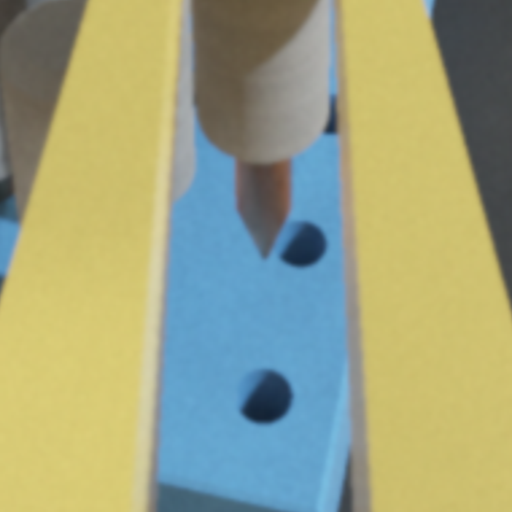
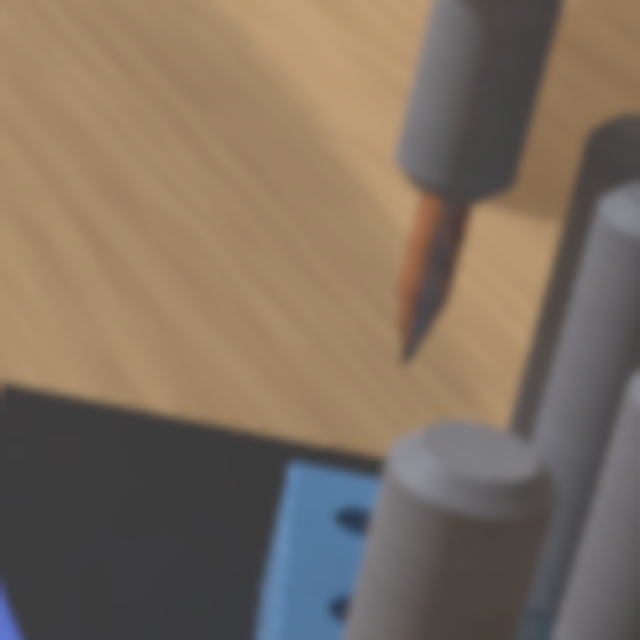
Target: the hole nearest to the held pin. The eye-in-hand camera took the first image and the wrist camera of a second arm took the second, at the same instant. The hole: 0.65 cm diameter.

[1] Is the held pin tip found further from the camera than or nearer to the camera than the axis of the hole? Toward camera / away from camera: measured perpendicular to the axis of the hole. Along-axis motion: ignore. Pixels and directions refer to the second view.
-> Nearer
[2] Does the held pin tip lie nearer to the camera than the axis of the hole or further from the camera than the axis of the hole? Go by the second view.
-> Nearer
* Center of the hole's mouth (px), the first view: (263, 396)
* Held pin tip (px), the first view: (264, 255)
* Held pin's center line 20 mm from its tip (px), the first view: (262, 129)
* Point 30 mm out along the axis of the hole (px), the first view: (263, 223)
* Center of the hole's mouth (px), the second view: (362, 521)
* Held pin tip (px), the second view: (405, 363)
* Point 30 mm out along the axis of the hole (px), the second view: (418, 290)
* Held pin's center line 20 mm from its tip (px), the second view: (447, 198)
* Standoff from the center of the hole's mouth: 21.9 mm
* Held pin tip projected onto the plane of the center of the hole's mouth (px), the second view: (364, 531)
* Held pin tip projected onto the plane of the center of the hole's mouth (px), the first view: (265, 378)
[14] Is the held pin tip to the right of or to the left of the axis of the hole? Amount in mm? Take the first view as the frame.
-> 0.1 mm right
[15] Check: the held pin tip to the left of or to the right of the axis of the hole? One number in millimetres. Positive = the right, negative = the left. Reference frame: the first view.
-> 0.1
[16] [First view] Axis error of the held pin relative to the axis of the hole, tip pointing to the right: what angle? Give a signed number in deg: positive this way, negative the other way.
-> 1
